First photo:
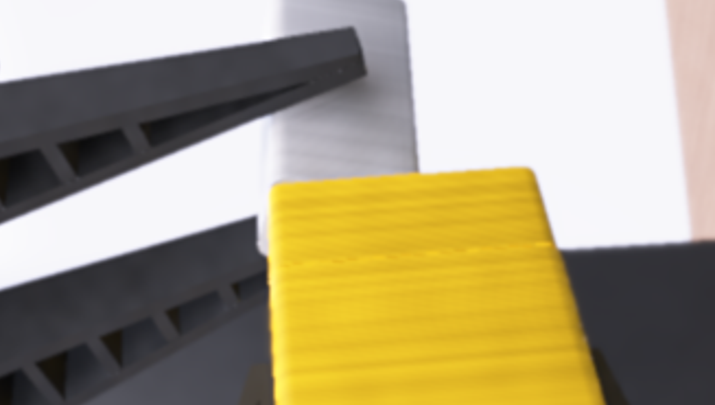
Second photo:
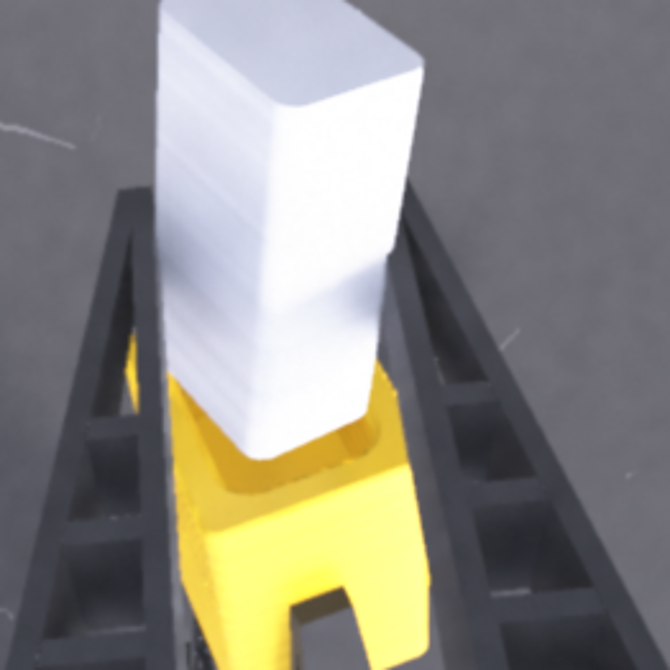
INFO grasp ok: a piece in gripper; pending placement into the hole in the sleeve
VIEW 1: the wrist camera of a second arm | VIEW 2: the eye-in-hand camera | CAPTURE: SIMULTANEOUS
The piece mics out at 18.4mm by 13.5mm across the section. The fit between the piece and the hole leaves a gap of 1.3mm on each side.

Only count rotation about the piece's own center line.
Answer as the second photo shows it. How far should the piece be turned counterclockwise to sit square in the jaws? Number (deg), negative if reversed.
-30
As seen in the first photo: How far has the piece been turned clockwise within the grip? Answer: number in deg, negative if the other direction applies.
+30
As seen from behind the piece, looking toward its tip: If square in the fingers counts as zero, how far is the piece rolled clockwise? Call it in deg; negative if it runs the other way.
-30
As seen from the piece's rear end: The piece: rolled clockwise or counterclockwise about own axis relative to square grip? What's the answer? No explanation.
Counterclockwise
